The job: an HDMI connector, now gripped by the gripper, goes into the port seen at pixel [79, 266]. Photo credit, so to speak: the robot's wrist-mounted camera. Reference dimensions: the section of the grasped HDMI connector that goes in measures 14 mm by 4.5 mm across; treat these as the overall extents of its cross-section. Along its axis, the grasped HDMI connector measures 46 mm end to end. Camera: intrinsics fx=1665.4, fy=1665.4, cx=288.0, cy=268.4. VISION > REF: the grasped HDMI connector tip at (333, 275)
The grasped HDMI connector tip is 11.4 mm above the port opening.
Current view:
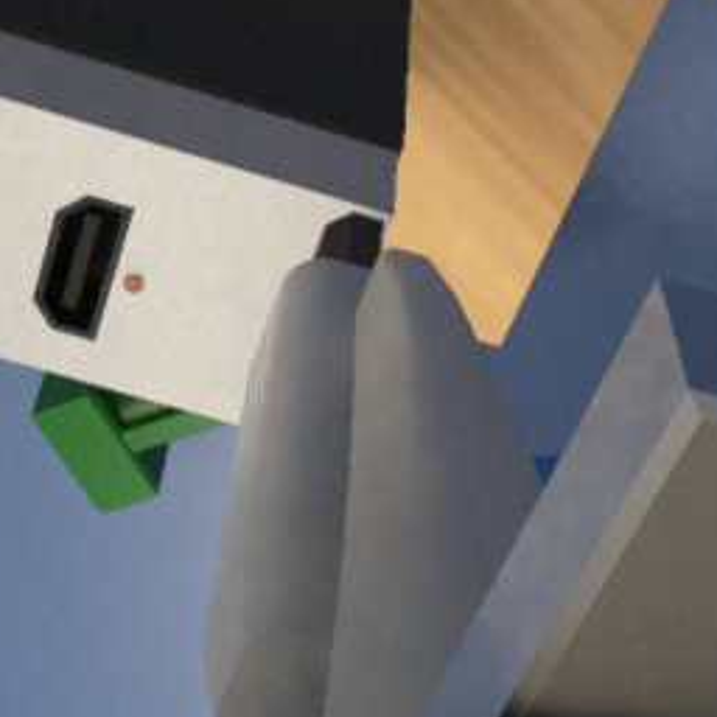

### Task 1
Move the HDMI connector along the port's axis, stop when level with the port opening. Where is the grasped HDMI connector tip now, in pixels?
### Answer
(340, 204)
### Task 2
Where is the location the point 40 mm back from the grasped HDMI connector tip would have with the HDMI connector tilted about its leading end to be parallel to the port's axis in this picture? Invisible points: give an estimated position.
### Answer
(297, 621)
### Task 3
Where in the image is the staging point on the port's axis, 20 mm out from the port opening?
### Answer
(36, 399)
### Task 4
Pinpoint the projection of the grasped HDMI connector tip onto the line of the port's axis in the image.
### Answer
(55, 338)
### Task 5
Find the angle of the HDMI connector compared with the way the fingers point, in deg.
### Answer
4 deg
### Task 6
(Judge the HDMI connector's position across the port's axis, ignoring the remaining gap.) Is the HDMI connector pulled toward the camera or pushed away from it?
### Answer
pulled
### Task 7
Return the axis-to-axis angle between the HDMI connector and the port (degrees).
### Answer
0 deg
